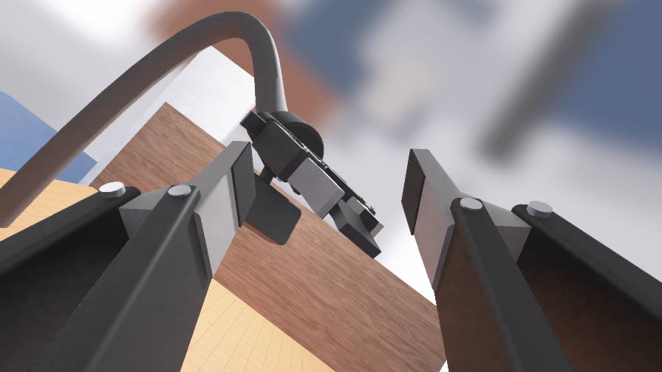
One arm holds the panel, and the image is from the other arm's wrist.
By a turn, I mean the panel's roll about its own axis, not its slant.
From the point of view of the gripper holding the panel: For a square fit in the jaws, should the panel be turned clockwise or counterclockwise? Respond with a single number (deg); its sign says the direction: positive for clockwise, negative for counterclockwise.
2

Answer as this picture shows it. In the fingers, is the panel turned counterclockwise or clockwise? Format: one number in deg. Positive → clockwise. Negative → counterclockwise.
2
